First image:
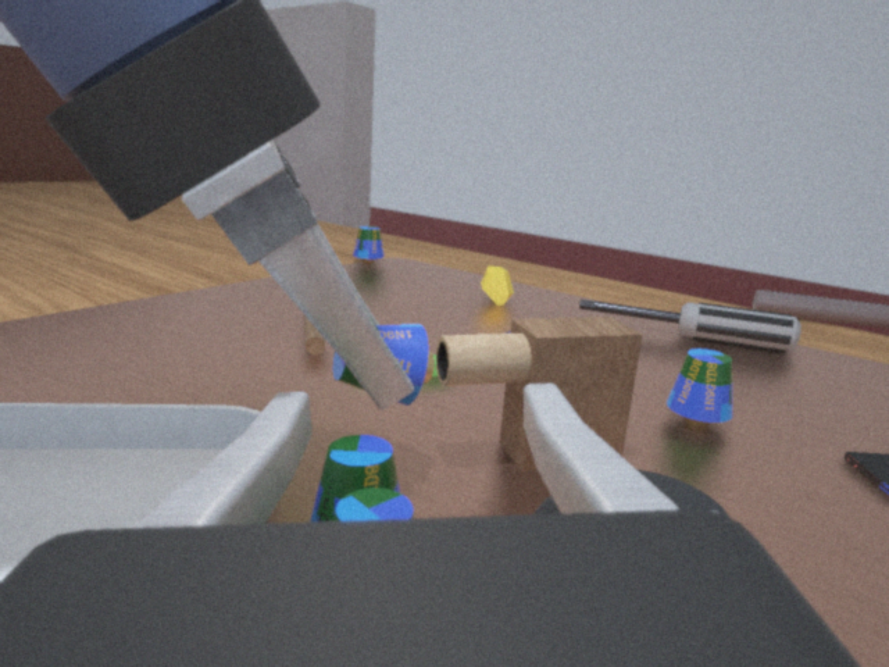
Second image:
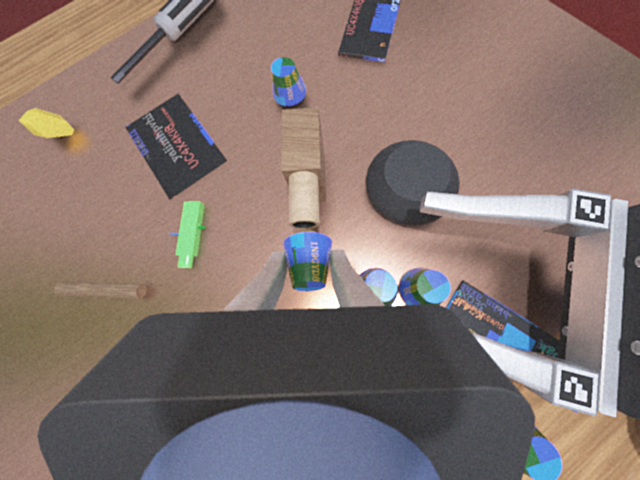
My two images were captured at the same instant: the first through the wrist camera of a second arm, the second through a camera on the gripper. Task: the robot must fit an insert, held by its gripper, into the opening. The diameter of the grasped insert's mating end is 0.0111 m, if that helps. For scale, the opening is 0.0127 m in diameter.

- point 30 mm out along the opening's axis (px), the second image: (304,277)
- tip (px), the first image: (428,367)
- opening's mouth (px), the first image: (442,361)
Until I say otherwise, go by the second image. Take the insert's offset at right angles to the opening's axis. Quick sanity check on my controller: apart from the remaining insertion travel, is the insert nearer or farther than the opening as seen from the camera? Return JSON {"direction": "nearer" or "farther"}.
{"direction": "farther"}
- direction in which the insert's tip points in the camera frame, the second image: [-0.04, -0.87, 0.49]
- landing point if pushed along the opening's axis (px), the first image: (443,366)
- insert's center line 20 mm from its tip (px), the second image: (308,267)
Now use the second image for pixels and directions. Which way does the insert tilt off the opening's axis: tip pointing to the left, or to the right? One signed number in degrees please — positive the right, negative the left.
0
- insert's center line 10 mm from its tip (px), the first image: (401,363)
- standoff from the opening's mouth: 5.5 mm
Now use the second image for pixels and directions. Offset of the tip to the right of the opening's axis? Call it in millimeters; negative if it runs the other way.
1.9
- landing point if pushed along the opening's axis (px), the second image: (307,225)
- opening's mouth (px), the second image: (304,224)
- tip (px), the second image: (307,234)
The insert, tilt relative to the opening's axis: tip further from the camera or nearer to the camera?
further
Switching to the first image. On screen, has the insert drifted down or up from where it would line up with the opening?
Down
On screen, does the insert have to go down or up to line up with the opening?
Up
